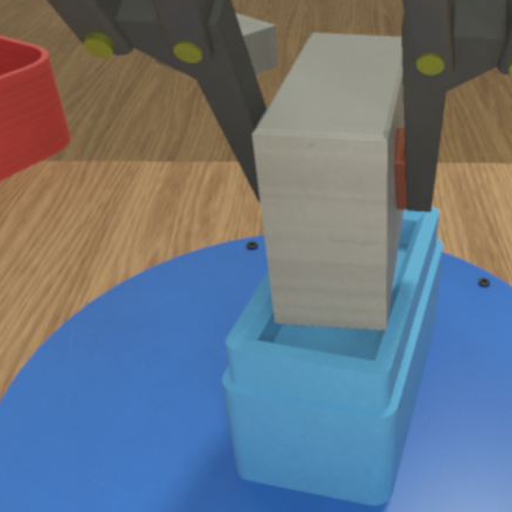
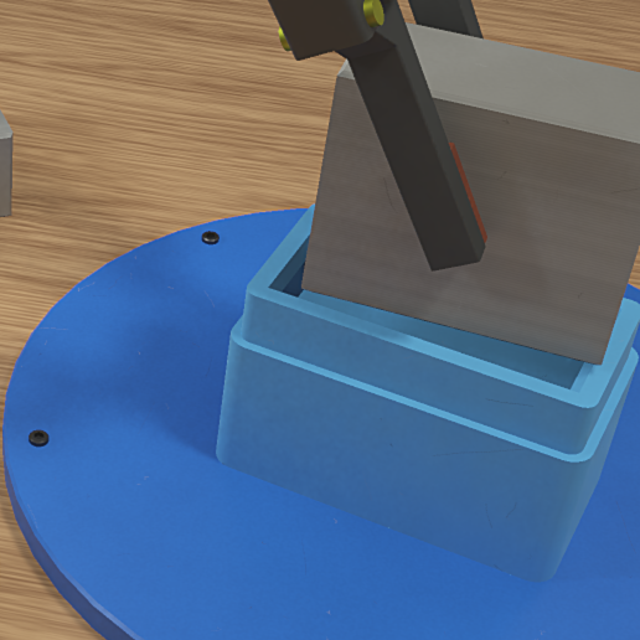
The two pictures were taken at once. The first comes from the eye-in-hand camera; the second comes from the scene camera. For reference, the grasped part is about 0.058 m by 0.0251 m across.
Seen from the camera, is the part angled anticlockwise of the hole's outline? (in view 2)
Yes
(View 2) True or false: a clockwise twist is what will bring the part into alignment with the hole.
True
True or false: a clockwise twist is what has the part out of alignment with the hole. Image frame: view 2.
False
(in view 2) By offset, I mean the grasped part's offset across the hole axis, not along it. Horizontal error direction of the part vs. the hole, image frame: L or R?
R
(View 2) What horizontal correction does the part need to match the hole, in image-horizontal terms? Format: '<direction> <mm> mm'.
left 3 mm
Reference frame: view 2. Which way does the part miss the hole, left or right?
right
